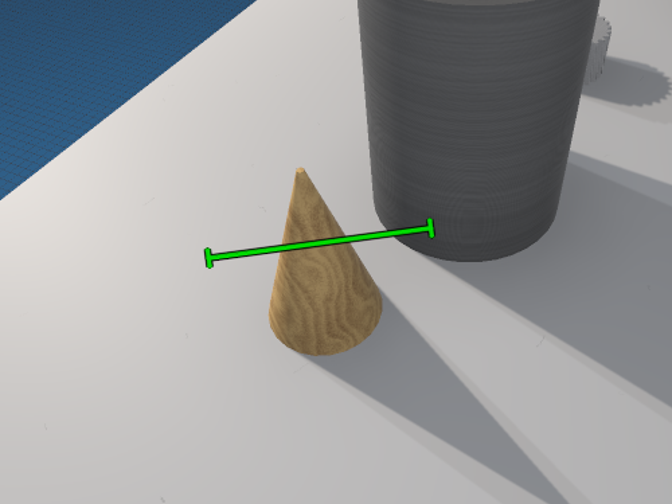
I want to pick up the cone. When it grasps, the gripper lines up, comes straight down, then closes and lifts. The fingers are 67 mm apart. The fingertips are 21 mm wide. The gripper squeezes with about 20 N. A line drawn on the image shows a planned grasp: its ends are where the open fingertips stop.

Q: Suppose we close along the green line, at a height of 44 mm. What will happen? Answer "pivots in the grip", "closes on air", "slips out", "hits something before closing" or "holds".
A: holds
